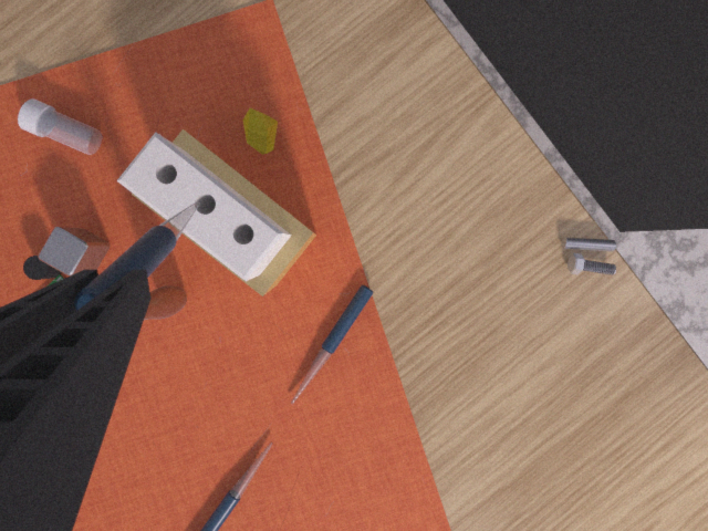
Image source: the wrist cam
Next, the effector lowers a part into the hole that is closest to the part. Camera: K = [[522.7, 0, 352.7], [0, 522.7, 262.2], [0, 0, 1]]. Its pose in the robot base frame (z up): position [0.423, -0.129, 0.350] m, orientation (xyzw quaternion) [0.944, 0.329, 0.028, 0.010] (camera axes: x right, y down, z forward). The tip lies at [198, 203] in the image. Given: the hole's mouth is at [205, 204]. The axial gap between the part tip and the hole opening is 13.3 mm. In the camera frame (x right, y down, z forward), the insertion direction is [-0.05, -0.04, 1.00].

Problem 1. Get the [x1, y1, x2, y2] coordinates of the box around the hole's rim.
[194, 193, 215, 214]

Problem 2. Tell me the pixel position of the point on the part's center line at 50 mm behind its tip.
[155, 245]

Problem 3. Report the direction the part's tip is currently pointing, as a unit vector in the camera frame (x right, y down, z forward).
[0.00, -0.38, 0.93]

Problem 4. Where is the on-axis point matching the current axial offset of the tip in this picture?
[197, 201]

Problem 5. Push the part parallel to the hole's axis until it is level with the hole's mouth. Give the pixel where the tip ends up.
[205, 205]

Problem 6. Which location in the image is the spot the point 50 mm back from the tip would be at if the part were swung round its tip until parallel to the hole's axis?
[158, 190]

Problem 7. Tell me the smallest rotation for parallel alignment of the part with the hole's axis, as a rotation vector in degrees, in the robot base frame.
[-17, -11, 0]

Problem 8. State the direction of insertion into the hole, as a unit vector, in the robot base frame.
[0.00, 0.00, -1.00]

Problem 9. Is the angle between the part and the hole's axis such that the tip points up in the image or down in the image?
up

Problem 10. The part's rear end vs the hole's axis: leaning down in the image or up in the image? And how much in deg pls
down, 20.2°

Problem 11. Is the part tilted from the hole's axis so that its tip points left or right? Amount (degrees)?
right, 2.5°

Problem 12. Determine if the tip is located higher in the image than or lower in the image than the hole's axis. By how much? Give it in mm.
lower, 1 mm

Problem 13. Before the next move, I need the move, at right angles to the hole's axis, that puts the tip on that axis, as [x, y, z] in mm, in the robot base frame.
[-0.6, 0.3, 0.0]

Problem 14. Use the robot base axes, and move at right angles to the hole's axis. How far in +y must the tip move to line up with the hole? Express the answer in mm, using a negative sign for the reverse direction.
0
